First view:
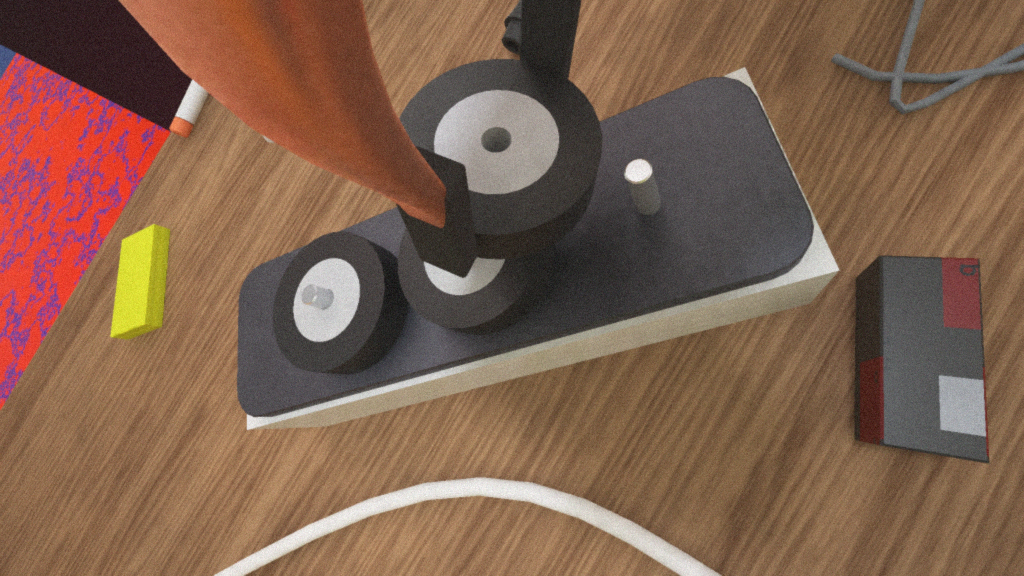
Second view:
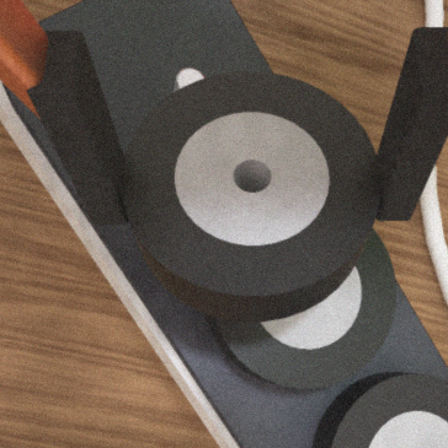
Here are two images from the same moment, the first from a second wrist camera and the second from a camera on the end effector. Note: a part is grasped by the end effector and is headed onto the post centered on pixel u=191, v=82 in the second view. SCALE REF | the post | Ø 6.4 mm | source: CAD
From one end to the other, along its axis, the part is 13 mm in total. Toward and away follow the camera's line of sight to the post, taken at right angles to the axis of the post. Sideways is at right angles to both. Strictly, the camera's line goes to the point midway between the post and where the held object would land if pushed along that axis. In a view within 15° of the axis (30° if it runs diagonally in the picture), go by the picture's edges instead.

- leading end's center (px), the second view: (251, 215)
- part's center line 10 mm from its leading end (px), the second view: (252, 186)
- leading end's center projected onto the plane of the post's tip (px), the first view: (514, 190)
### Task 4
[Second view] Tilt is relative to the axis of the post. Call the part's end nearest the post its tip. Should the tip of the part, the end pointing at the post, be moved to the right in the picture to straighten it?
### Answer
No
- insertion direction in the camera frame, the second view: [-0.25, 0.01, 0.97]
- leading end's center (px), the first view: (500, 174)
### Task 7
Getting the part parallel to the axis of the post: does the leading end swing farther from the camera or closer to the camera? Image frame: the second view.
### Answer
farther
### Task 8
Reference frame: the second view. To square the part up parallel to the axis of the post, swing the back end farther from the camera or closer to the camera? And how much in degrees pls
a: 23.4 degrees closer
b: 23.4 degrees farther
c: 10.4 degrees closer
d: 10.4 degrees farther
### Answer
c
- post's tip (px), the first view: (637, 170)
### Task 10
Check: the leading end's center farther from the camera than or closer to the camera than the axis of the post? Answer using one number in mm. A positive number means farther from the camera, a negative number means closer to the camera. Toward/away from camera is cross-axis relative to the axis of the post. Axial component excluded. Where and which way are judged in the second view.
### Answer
-22
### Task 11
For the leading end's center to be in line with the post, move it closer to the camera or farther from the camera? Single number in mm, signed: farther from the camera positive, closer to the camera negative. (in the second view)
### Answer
22
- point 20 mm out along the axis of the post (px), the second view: (205, 29)
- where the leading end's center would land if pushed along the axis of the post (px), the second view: (241, 225)
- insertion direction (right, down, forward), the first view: [0.39, 0.25, 0.89]
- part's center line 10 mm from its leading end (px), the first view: (497, 149)
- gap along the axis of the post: 9 mm
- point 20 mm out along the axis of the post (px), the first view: (622, 123)
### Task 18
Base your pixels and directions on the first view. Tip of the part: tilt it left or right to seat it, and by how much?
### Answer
Right by 20.5°
